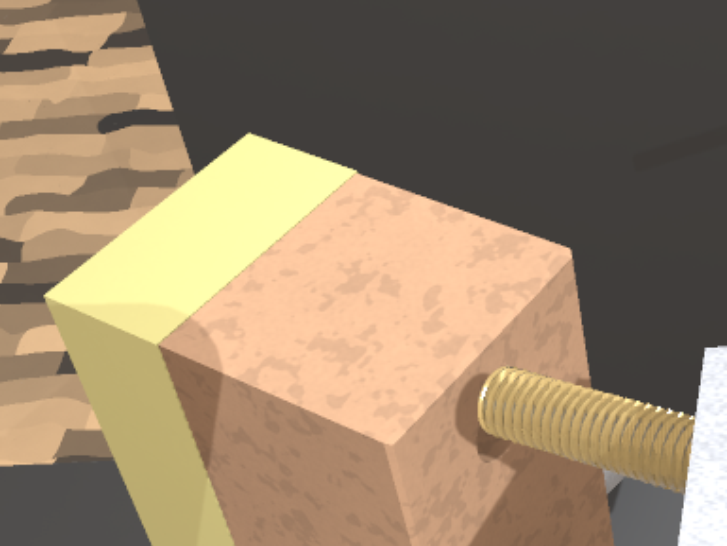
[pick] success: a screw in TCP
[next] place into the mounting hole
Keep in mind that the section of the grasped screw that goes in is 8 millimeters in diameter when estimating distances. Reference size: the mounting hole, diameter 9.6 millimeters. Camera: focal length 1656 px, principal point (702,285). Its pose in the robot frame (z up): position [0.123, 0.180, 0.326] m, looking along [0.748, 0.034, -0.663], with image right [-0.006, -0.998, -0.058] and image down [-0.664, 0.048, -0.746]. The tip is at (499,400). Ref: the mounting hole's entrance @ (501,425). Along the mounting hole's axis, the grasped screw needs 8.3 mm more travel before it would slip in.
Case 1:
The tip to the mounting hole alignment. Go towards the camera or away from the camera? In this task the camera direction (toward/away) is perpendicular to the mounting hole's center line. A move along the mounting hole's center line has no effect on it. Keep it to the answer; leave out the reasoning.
away
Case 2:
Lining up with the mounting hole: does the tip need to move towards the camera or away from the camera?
away
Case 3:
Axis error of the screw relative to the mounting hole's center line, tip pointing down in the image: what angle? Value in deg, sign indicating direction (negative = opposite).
5
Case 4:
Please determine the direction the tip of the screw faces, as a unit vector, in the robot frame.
[0.52, 0.84, -0.16]
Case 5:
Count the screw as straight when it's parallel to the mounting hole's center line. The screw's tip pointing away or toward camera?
away
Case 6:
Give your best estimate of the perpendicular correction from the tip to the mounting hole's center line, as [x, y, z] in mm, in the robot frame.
[6.9, -4.2, -15.6]
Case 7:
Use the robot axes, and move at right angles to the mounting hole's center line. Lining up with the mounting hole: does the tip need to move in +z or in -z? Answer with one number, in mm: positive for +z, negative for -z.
-16
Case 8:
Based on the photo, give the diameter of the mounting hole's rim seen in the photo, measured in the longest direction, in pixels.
80
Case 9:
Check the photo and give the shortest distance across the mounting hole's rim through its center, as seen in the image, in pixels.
39
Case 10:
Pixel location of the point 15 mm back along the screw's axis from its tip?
(609,432)
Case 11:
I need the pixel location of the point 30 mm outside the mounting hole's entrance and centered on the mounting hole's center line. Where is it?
(716,514)
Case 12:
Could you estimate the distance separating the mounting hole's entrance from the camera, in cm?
20.1 cm
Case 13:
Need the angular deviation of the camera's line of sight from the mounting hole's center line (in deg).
61
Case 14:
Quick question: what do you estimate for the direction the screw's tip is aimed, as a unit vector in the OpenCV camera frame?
[-0.83, -0.19, 0.52]
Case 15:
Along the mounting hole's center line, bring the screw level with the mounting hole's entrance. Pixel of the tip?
(438,375)
